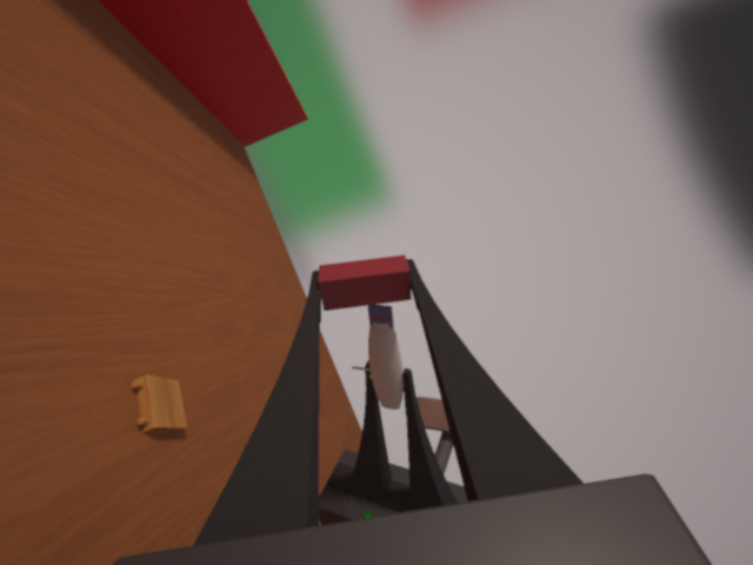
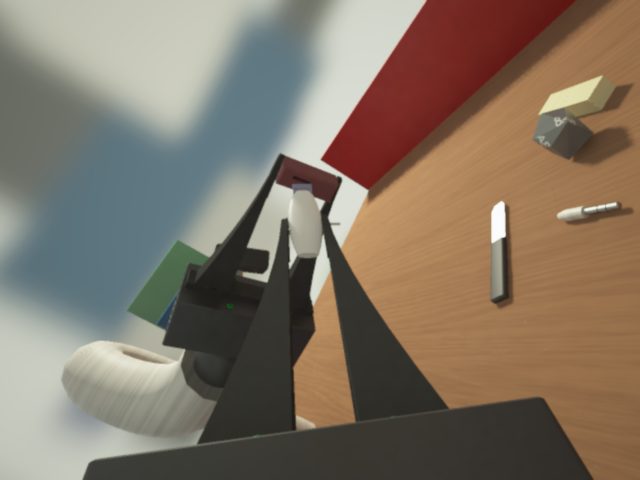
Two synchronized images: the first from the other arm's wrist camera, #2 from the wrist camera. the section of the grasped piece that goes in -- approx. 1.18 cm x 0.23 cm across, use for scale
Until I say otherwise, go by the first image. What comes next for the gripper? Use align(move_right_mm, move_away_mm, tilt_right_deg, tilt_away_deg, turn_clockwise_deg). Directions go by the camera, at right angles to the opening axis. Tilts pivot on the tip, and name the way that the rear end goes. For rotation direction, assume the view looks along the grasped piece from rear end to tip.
align(0.0, -0.1, 0, 1, 22)
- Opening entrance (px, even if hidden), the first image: (378, 294)
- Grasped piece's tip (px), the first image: (379, 306)
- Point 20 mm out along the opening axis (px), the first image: (382, 328)
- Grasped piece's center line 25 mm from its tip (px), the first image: (384, 347)
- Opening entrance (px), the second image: (301, 180)
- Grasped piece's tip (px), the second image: (301, 185)
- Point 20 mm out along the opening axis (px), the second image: (303, 196)
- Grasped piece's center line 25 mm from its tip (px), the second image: (303, 206)
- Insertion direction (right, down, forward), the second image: [-0.12, -0.60, 0.79]
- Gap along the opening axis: 6.9 mm
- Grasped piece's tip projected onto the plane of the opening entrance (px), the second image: (301, 180)
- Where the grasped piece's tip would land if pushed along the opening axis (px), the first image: (378, 294)
